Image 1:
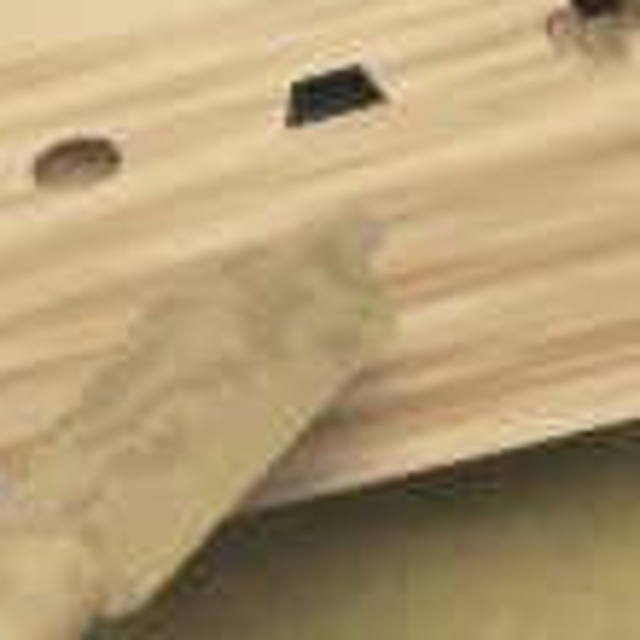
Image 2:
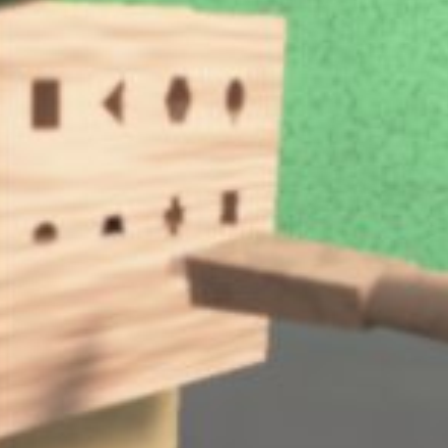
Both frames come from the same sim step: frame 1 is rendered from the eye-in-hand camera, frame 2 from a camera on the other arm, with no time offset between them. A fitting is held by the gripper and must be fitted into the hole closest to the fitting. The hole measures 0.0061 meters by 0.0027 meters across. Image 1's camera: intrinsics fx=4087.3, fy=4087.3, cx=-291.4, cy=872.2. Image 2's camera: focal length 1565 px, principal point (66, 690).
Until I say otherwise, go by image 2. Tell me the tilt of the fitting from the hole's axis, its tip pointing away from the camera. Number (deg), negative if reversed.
21

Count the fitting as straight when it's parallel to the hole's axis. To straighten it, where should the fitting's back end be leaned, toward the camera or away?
It should be leaned away from the camera.

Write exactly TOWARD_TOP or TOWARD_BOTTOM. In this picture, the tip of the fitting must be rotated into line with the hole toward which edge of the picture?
TOWARD_BOTTOM

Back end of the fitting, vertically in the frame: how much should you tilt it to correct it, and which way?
2°, up

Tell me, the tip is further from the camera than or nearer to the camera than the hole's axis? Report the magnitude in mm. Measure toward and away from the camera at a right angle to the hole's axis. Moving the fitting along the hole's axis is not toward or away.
Further, 0.4 mm

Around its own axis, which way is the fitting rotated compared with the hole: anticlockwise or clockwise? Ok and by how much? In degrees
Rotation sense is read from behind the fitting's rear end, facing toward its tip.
Anticlockwise, 12°

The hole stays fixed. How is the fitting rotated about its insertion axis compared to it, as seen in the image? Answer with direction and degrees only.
counterclockwise 12 degrees
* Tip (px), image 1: (343, 228)
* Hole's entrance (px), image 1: (331, 94)
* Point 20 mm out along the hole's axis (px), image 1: (321, 235)
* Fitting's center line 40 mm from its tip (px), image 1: (21, 609)
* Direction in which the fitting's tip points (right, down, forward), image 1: [0.48, -0.55, 0.68]
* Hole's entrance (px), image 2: (113, 224)
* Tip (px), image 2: (181, 260)
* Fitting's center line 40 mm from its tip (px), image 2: (405, 300)
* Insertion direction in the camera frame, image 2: [-0.81, -0.23, 0.54]
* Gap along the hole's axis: 10.6 mm
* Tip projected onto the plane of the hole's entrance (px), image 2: (112, 253)
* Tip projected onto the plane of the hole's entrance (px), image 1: (347, 154)

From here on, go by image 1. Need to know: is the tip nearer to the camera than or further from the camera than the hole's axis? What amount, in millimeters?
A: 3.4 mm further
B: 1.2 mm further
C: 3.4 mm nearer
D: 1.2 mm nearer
A
